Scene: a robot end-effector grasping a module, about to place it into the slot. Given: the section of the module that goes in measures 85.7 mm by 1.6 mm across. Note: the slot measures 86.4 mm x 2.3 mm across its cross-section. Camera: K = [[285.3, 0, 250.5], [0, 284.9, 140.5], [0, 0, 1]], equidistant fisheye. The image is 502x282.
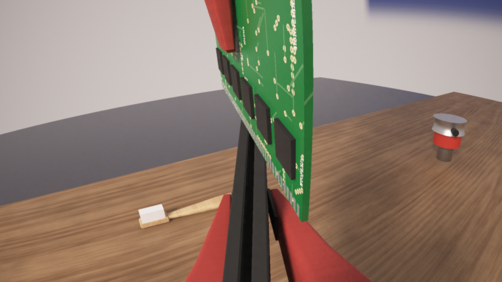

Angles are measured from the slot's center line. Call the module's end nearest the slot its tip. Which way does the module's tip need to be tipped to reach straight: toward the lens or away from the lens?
Toward the lens, by 3.5°.
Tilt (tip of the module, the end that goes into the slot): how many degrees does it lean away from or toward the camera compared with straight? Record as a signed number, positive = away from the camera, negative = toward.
3.5°
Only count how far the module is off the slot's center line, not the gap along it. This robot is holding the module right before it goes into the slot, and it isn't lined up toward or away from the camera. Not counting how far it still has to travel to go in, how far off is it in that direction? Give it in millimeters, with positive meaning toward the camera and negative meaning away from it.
-11 mm
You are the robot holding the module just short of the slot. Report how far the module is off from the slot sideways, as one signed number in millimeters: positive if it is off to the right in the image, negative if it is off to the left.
+1 mm
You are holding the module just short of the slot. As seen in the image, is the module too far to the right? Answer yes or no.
Yes
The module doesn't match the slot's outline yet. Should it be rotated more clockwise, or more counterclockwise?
It should be rotated more clockwise.
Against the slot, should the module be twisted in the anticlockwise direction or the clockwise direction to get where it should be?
clockwise
